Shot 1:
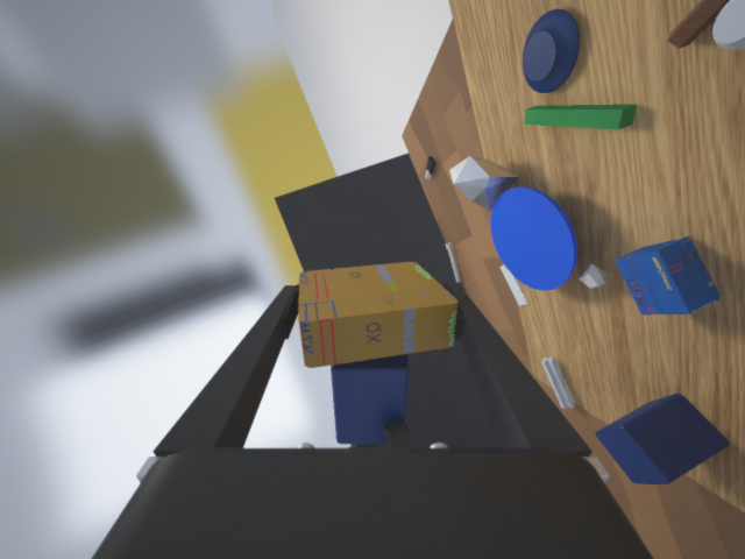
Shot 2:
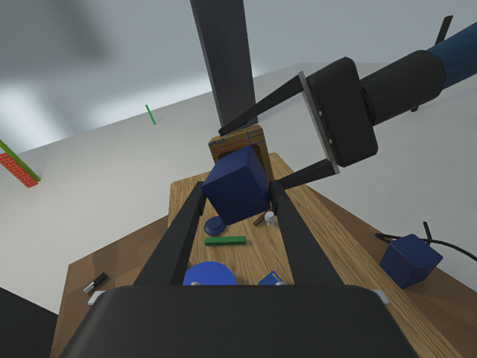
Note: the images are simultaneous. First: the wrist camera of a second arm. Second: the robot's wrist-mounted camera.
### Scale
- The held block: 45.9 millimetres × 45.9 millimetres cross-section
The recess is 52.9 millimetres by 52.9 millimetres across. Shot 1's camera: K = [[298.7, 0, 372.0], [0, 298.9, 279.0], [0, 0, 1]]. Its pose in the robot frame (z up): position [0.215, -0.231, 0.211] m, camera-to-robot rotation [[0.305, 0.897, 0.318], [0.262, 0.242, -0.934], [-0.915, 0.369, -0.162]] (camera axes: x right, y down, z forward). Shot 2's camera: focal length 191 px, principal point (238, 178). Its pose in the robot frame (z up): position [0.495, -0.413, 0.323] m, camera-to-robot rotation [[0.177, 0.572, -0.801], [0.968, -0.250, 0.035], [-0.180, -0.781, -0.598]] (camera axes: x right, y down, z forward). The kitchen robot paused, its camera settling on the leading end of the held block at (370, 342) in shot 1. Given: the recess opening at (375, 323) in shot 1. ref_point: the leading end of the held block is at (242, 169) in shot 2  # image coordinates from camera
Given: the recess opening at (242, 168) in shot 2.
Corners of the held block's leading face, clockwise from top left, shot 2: (216, 161), (250, 144), (267, 177), (234, 192)
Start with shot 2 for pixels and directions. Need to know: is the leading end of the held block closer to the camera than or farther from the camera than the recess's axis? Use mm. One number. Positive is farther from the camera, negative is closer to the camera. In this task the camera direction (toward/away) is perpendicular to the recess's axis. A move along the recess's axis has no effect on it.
-3.4
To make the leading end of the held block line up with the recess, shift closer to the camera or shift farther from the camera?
Farther
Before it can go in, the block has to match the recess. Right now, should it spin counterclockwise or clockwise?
clockwise
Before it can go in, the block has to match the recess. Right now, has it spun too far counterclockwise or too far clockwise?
counterclockwise
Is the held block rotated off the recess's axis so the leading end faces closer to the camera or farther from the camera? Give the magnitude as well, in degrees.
Closer, 1°
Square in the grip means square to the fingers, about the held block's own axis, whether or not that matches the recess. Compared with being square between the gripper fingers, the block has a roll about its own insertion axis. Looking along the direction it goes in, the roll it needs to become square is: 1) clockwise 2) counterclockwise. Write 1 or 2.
1
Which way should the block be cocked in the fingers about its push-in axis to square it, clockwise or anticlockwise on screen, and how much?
clockwise, 28°
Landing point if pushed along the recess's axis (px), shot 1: (369, 324)
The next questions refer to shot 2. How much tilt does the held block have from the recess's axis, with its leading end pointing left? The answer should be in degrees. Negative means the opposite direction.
-5
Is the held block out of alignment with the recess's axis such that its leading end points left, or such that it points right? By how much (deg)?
Right, 5°
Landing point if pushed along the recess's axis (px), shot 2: (241, 166)
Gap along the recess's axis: 13.6 mm
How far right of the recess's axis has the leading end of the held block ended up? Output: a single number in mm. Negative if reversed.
-1.0
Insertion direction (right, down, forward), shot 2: [0.00, -0.37, 0.93]
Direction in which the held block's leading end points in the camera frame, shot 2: [0.09, -0.39, 0.91]
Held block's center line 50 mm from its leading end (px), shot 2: (238, 188)
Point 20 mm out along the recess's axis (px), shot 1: (375, 350)
